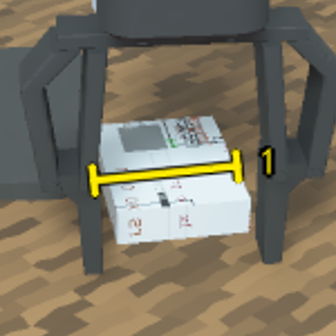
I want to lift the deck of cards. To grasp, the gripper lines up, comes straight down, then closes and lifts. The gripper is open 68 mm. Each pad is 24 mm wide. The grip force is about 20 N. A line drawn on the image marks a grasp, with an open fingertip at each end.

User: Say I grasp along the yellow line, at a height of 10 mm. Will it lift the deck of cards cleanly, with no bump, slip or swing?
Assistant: Yes.
